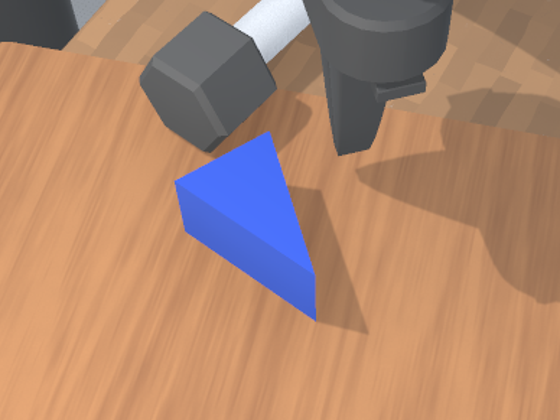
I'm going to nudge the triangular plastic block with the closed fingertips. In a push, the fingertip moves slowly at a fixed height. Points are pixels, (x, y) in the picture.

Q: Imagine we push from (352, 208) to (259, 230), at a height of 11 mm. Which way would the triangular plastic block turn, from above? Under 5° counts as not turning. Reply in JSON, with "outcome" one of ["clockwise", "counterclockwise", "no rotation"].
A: {"outcome": "no rotation"}

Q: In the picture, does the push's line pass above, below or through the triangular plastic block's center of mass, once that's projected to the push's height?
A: Through it

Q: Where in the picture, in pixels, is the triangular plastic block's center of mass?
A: (254, 219)

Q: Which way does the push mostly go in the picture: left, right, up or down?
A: left
